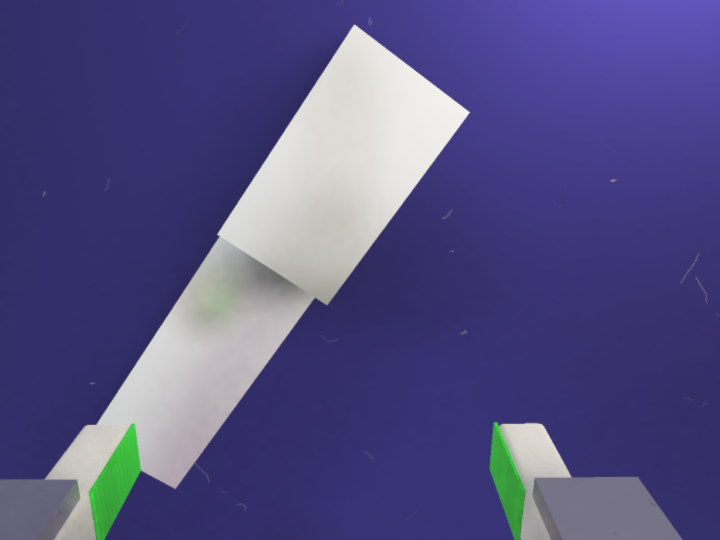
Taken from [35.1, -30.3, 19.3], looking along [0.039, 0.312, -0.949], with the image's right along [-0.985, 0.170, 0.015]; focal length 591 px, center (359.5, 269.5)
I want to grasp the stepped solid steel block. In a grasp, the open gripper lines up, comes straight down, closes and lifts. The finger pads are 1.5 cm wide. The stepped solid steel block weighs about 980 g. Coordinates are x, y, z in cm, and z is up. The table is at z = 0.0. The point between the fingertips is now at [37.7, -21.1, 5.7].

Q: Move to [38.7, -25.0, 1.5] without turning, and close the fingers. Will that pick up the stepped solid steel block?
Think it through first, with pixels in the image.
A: Open fingertips: [116, 270] and [417, 271]
Their height above the table: 1.5 cm
Way in: clear.
The fingers overlap it by 2.2 cm from their tips.
They meet a corner or a slope.
That's too steep for friction to hold.
Answer: No.
